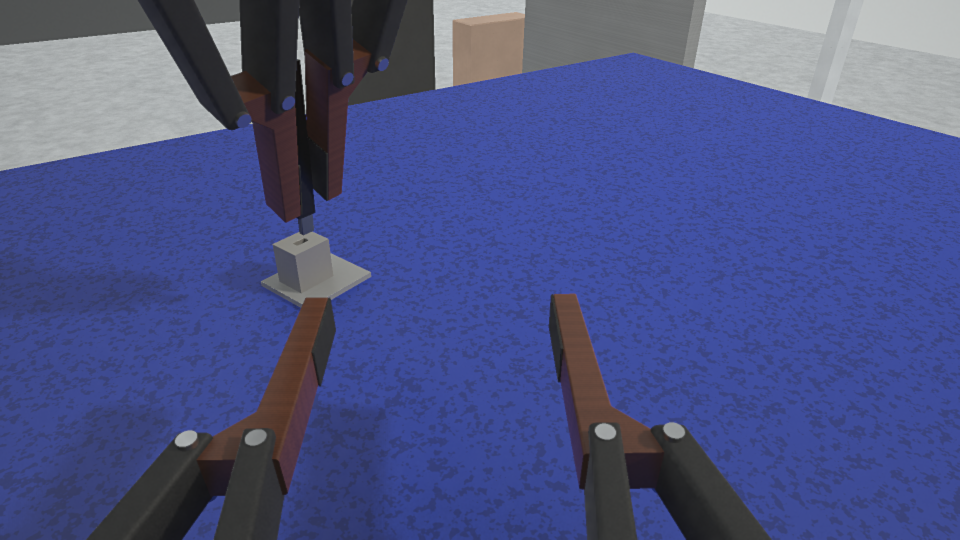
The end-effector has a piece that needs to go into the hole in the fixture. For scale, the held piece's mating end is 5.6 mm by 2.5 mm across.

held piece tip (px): (306, 232)
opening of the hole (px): (300, 241)
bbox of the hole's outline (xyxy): [292, 237, 308, 245]
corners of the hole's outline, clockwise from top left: (292, 243), (304, 237), (308, 240), (297, 245)
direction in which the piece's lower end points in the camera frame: [-0.05, 0.84, 0.54]
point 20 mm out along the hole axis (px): (294, 200)
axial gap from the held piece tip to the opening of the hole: 19.3 mm
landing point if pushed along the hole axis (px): (313, 273)
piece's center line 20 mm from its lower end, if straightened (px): (299, 184)

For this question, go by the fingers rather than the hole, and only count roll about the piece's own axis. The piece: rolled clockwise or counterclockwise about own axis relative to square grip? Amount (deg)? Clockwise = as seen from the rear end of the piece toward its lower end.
Hard to tell from this view: probably between 9° clockwise and 23° counterclockwise. A closer look or another angle would help.

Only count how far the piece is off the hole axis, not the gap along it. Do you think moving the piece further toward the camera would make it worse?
Yes

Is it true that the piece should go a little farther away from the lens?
Yes

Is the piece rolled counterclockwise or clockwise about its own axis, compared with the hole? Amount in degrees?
Can't tell exactly from this view: probably between 22° clockwise and 10° counterclockwise. A closer look or another angle would help.

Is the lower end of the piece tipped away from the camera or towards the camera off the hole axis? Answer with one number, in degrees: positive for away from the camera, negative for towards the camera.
1
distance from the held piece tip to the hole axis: 28.8 mm
